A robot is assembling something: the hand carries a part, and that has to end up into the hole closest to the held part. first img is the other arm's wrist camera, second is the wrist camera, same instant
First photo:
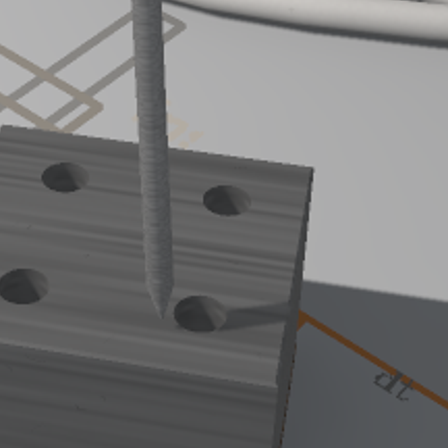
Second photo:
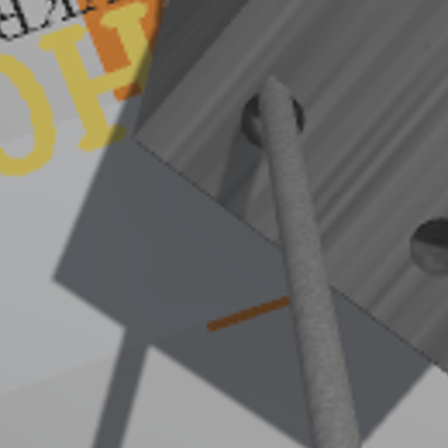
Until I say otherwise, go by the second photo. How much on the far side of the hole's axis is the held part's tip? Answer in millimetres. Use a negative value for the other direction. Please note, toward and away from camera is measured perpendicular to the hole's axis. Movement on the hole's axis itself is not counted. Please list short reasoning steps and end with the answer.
The second photo: tip at (270, 77), hole at (272, 120)
The first photo: tip at (161, 317), hole at (200, 313)
Let g be the gap along the axis, d the offset away from the second photo's camera, and s the offset to the right in the second photo
s ≈ -0.4 mm
In the second photo it looks -3.2 mm out along the axis: 0.46 g + 0.89 d = -3.2
In the first photo it looks -0.6 mm out along the axis: 0.73 g + 0.31 d + 0.6 s = -0.6
Solving: g = 1.3 mm, d = -4.3 mm
Answer: -4.3
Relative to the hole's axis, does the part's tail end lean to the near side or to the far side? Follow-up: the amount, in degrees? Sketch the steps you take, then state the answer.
If it were straight, the part would be seen about 26° from end-on
It's seen about 25° from end-on
Its tail end leans 26 - 25 = 1° to the near side, so its tip points to the far side
Answer: near side, 1°
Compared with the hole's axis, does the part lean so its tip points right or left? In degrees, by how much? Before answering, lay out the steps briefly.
Tip at (270, 77)
30 mm back along its center line: (308, 290)
If it were straight, that would be at (251, 299)
The difference has a component of 56.1 px right
At about 16.28 px/mm, that's 56.1 / 16.28 = 3.4 mm
Its tail end leans asin(3.4 / 30) = 7° that way, so its tip points left
Answer: left, 7°
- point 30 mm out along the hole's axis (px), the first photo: (215, 53)
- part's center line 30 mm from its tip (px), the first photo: (148, 35)
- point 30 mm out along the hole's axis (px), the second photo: (254, 350)
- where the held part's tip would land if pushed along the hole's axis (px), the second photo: (271, 69)
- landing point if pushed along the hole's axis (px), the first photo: (161, 328)
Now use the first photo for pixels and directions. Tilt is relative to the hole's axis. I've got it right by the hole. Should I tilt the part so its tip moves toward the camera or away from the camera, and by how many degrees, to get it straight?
Tip away from the camera, 5°
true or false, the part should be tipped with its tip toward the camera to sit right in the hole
false
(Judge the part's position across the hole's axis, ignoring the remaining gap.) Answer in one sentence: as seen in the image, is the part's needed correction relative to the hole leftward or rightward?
Its needed correction is rightward.
